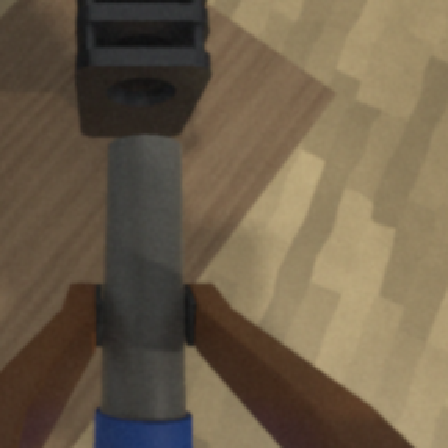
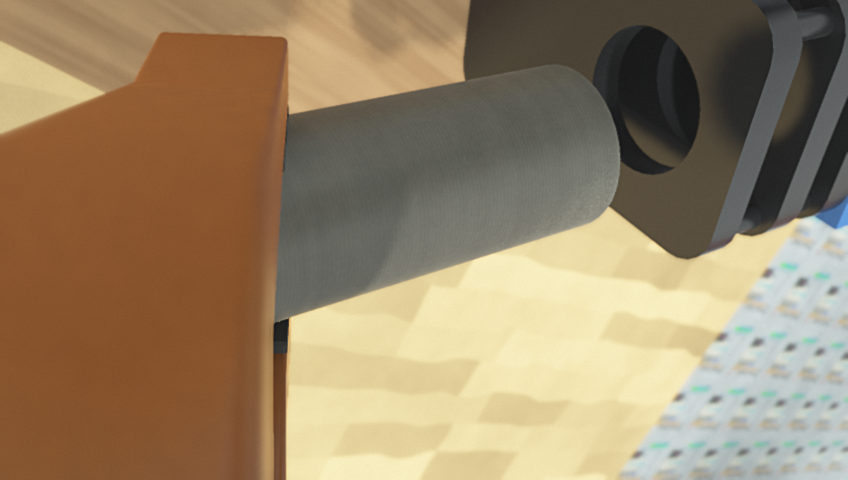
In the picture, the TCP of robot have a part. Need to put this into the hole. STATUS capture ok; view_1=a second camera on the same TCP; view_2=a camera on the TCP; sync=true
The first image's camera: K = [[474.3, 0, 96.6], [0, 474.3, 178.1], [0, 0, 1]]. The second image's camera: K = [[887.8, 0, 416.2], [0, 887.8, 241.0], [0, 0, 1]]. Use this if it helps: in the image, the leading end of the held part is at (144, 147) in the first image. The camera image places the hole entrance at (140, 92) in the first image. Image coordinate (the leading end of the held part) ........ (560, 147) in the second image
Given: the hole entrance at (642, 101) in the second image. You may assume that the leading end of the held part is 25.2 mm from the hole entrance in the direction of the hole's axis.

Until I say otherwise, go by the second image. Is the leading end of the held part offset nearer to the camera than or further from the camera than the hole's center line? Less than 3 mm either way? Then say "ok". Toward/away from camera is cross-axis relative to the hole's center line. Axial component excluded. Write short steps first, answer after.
The second image: leading end at (560, 147), hole at (642, 101)
The first image: leading end at (144, 147), hole at (140, 92)
Let g be the gap along the axis, d the offset away from the second image's camera, and s the offset downward in the second image
s ≈ 4.5 mm
In the second image it looks 14.6 mm out along the axis: 0.73 g + 0.68 d - 0.01 s = 14.6
In the first image it looks 20.4 mm out along the axis: 0.92 g + 0.34 d - 0.2 s = 20.4
Solving: g = 25.2 mm, d = -5.5 mm
So: nearer

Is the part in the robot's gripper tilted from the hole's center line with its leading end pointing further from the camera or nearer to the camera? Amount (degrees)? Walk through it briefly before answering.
If it were straight, the part would be seen about 53° from end-on
It's seen about 50° from end-on
Its back end leans 53 - 50 = 3° nearer to the camera, so its leading end points further from the camera
So: further, 3°

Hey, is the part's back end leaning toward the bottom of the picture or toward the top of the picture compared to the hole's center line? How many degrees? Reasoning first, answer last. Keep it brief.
Leading end at (560, 147)
30 mm back along its center line: (412, 184)
If it were straight, that would be at (409, 185)
The difference has a component of 0.2 px toward the top of the picture
At about 6.49 px/mm, that's 0.2 / 6.49 = 0.0 mm
Its back end leans asin(0.0 / 30) = 0° that way
So: 0°
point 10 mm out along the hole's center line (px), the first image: (141, 116)
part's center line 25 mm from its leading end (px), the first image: (144, 213)
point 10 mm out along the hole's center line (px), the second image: (601, 110)
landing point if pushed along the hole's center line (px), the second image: (668, 119)
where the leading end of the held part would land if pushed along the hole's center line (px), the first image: (143, 85)

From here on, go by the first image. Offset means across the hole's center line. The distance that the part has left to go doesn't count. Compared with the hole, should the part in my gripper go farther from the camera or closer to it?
It should go farther from the camera.

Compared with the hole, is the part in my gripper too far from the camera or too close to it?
It's too close to the camera.

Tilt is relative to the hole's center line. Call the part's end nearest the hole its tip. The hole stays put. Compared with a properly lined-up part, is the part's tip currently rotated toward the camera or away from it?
The tip is rotated 2° away from the camera.
